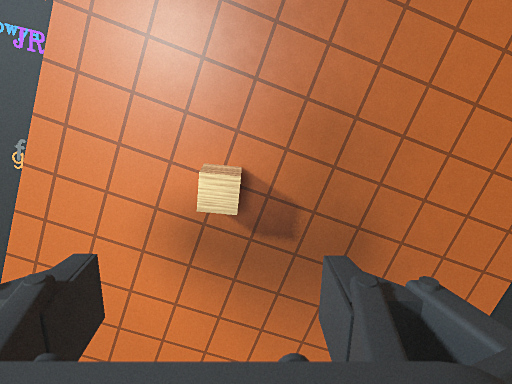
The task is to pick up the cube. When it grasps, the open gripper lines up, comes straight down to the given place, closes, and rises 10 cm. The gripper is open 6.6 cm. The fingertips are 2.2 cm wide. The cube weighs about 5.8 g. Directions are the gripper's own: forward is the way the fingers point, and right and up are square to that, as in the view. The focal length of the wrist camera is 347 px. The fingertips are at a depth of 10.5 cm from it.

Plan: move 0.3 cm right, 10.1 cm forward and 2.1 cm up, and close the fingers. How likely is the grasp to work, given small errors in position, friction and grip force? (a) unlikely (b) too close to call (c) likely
b
